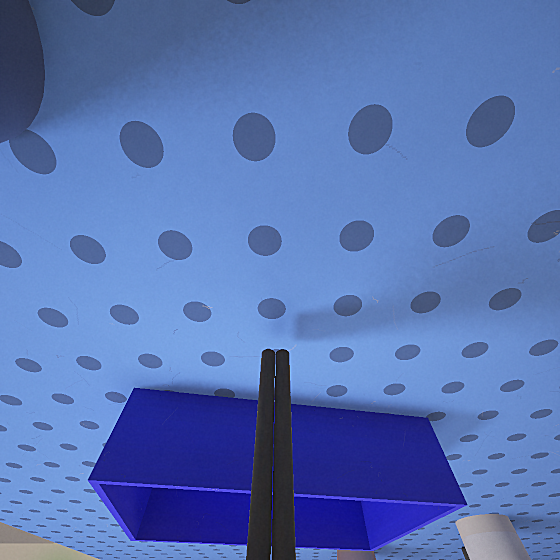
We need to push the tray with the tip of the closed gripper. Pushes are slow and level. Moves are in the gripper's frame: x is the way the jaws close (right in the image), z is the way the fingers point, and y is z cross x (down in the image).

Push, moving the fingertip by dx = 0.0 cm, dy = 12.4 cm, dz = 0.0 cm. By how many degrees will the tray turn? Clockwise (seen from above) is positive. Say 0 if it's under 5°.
0
